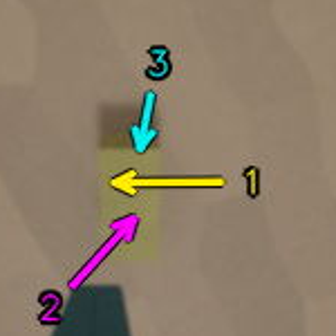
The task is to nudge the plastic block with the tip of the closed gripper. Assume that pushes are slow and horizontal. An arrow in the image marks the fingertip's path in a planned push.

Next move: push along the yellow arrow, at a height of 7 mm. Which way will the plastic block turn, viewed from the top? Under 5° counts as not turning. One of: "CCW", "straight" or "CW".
CCW
